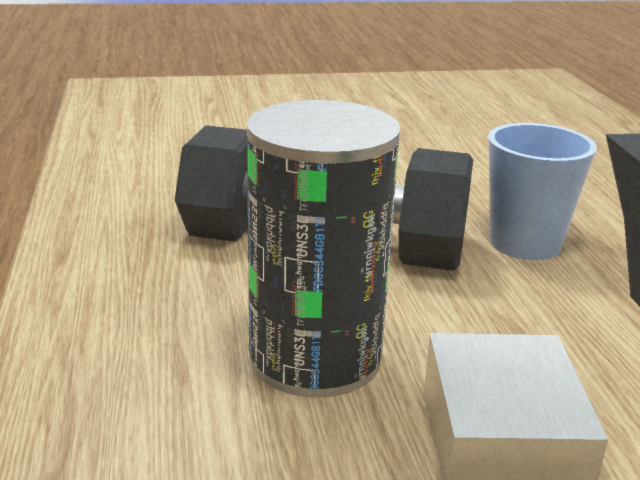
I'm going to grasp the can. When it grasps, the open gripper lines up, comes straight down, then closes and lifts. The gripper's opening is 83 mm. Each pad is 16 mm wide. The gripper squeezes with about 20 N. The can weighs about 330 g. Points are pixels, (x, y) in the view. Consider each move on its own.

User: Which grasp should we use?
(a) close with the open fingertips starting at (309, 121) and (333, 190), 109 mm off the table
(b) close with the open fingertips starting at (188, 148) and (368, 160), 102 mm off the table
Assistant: (a)

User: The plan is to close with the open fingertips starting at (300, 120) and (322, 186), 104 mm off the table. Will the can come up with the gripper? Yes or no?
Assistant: No

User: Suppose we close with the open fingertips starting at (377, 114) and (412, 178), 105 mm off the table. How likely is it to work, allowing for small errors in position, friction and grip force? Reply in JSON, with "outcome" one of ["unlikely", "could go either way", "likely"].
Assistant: {"outcome": "unlikely"}
